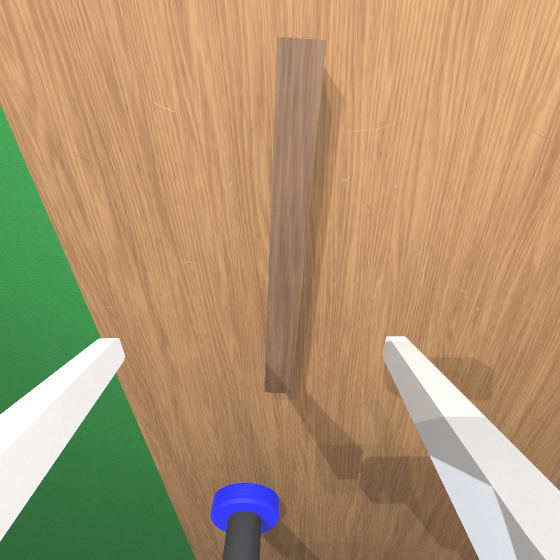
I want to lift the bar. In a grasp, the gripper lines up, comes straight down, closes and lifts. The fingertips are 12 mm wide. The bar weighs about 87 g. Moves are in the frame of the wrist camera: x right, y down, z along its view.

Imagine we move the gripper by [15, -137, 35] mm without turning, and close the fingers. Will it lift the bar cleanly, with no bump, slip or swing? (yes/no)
yes

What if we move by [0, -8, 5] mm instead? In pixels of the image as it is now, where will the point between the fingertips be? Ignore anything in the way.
[254, 325]

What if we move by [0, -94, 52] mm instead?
[262, 171]

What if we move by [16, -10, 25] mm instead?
[290, 314]

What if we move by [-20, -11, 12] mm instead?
[213, 315]

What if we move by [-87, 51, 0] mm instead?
[43, 469]

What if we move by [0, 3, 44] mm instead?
[261, 331]

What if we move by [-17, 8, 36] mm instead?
[230, 343]
